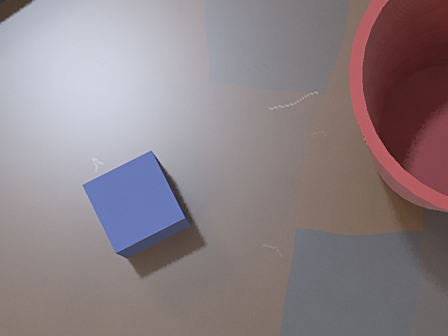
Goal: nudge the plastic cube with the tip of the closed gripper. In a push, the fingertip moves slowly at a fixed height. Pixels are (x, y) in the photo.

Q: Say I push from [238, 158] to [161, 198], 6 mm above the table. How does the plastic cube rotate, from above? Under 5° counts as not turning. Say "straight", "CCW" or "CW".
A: straight
